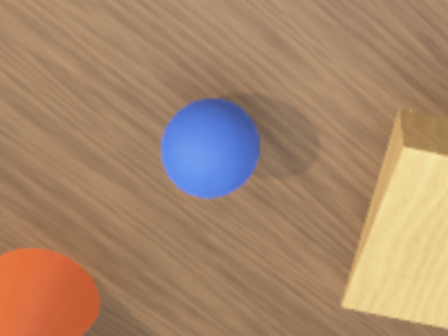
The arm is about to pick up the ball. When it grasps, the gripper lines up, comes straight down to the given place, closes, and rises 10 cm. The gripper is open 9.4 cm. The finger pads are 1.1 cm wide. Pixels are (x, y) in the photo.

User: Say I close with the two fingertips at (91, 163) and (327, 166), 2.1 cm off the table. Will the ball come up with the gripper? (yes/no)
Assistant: yes
